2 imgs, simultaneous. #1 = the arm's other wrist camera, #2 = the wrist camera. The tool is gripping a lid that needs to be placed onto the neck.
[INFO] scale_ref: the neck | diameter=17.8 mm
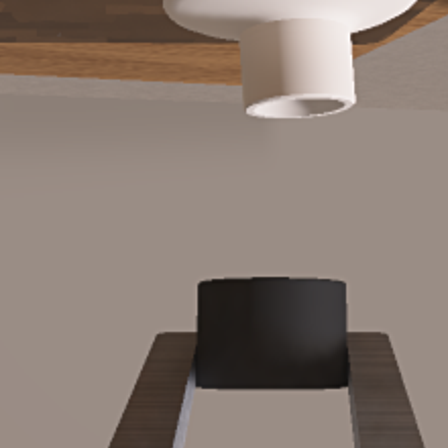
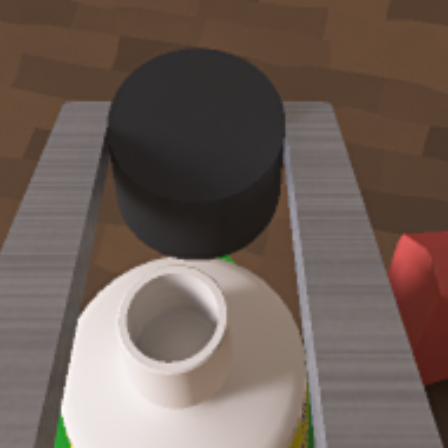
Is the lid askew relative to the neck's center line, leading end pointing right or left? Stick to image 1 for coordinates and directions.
right
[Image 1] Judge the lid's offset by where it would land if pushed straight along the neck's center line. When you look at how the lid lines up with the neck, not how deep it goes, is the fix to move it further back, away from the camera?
No
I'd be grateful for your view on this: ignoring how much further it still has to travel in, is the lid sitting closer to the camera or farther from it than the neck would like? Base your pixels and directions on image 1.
farther
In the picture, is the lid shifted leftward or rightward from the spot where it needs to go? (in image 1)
It's shifted leftward.
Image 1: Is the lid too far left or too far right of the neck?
left
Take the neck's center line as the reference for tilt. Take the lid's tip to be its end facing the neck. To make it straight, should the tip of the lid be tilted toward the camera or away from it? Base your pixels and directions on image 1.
The tip should be tilted 4.3° toward the camera.
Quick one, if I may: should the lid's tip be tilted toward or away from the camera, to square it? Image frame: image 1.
Toward
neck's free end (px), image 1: (299, 108)
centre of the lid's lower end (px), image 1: (272, 282)
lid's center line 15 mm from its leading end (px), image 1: (271, 379)
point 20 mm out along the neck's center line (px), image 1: (308, 234)
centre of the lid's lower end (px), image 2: (198, 182)
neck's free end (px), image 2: (172, 316)
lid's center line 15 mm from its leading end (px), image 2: (196, 124)
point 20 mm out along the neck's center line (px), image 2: (159, 246)
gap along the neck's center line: 27.1 mm
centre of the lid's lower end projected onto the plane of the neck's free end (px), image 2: (211, 281)
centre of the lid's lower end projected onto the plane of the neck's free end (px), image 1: (262, 117)
